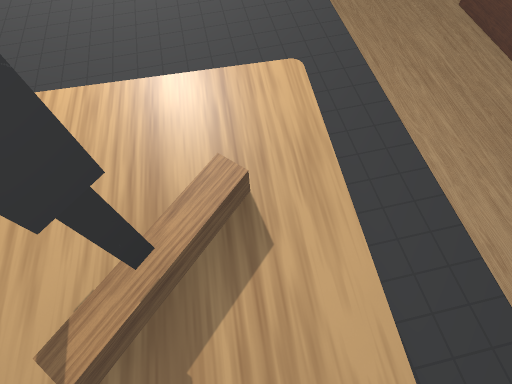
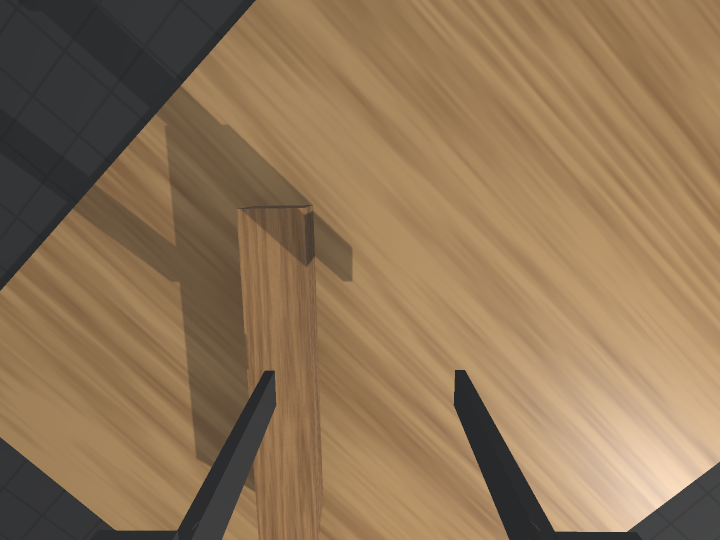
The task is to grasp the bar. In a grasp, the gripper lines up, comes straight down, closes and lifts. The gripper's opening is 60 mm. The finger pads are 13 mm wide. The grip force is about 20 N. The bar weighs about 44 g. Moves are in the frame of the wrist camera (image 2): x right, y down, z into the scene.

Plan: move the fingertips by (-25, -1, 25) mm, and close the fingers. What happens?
It's held firmly, and lifts cleanly.

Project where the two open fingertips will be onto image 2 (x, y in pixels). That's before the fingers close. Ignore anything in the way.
(226, 366) and (377, 366)
